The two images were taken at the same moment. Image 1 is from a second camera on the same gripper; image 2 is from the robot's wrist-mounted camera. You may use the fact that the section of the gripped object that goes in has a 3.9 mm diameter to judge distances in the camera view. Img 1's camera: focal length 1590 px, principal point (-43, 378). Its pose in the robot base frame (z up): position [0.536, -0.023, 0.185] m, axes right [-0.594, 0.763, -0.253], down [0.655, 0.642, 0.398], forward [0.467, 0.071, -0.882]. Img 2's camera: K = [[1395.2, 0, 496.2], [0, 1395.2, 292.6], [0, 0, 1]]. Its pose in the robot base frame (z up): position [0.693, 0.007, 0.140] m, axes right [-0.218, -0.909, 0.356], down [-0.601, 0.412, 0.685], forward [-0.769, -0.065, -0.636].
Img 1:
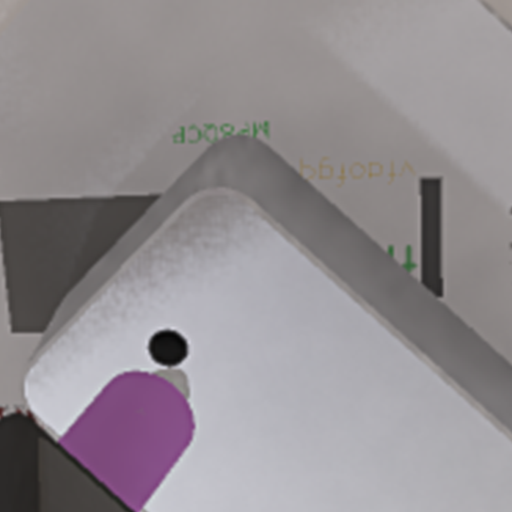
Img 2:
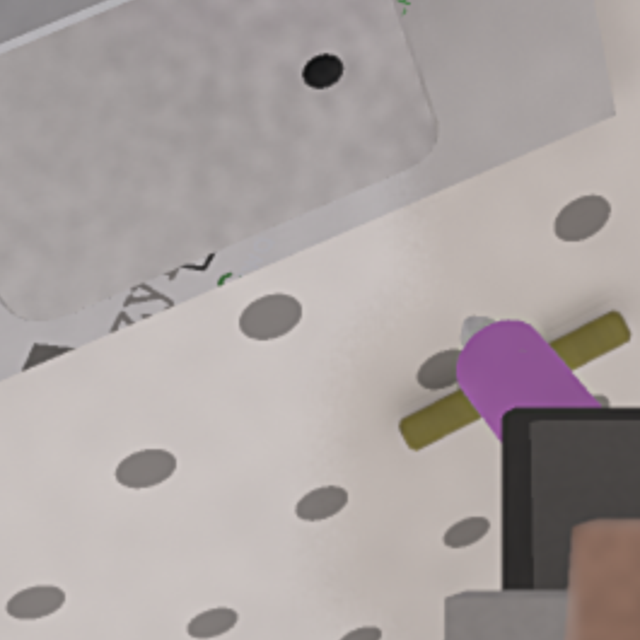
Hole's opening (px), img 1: (168, 348)
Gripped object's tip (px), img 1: (177, 377)
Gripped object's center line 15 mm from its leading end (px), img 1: (107, 464)
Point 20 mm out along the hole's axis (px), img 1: (139, 427)
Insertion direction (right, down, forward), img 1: [0.25, -0.40, 0.88]
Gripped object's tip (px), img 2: (471, 324)
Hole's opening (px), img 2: (322, 71)
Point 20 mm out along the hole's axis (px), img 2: (381, 195)
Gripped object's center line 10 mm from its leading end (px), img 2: (514, 378)
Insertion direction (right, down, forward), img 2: [-0.36, -0.68, 0.64]
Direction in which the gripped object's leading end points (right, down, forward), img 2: [-0.39, -0.46, 0.79]
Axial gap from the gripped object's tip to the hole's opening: 30.0 mm
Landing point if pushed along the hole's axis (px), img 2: (376, 132)
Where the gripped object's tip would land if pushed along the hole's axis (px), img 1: (215, 263)
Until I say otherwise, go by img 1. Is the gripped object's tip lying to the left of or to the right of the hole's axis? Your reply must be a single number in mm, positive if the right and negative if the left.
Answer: +1.8
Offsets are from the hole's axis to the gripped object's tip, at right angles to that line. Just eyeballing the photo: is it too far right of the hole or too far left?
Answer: It's too far right.
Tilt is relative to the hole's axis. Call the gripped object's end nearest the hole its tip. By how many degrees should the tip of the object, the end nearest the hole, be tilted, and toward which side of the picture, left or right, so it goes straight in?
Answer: 12° to the left
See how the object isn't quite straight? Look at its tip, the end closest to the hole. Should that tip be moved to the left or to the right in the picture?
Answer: Left
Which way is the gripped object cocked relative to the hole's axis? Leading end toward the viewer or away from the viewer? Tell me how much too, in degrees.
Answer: Toward, 10°
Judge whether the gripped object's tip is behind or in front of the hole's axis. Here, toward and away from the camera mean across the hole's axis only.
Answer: In front
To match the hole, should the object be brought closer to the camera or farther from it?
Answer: Farther
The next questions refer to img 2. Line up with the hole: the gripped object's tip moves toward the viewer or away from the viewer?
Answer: Toward
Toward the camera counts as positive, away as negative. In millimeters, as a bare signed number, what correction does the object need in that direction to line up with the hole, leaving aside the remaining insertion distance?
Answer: 10.8
